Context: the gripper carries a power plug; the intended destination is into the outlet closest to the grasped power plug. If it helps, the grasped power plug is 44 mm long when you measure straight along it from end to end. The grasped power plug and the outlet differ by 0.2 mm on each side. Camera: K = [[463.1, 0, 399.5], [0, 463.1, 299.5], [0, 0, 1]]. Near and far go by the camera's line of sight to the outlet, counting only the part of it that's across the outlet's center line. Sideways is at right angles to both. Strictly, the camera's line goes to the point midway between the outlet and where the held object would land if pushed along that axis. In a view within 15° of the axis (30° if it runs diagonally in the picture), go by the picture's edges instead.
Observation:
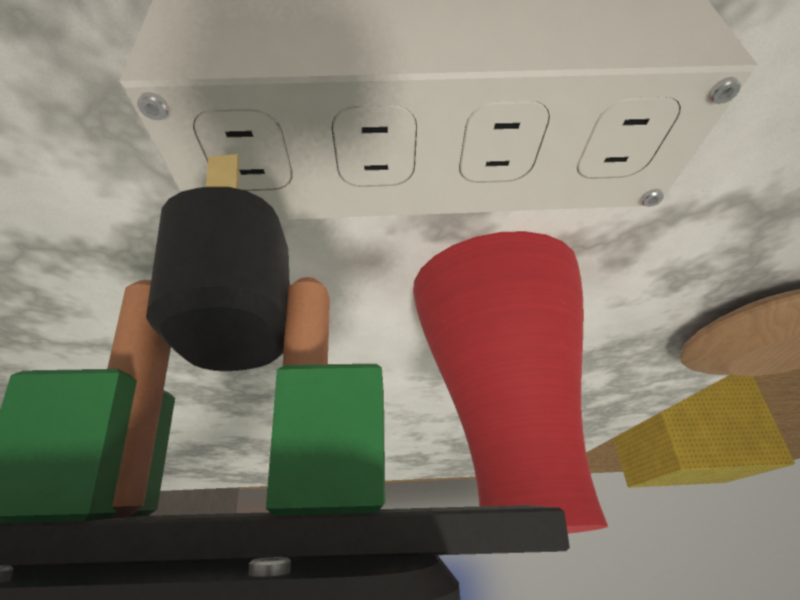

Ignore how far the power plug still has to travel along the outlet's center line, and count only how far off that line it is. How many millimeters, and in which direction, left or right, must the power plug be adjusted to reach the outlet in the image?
2 mm, right

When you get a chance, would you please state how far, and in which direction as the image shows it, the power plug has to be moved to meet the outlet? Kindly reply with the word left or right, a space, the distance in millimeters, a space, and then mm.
right 2 mm

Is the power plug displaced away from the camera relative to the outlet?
No

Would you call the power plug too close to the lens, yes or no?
Yes

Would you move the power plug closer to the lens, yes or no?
No

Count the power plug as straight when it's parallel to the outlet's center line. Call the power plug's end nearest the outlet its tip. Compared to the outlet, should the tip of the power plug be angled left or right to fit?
Right.

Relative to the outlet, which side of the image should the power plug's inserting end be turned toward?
Right
